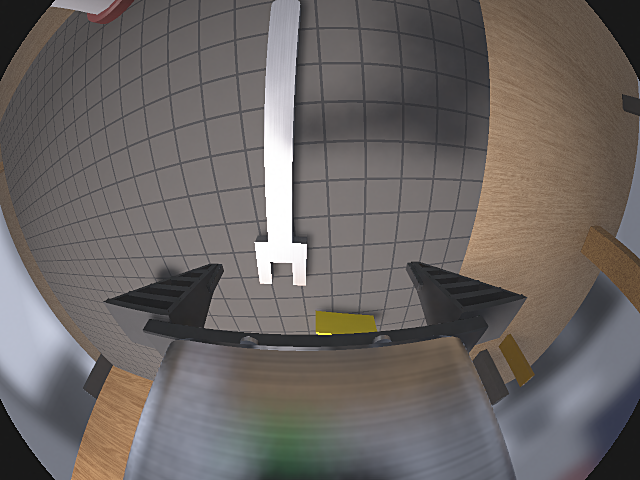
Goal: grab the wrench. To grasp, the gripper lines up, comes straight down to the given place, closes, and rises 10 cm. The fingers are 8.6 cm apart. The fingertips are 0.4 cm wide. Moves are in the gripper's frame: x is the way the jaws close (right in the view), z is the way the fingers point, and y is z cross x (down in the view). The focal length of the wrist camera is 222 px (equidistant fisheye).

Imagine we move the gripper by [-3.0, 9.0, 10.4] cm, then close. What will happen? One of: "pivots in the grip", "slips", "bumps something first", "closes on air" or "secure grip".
pivots in the grip

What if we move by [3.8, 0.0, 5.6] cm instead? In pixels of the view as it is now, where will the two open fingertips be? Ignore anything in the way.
[307, 216] and [426, 217]

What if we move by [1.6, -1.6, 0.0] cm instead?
[250, 237] and [443, 236]

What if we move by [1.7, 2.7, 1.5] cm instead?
[270, 289] and [412, 285]

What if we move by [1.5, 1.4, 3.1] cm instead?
[268, 255] and [406, 253]
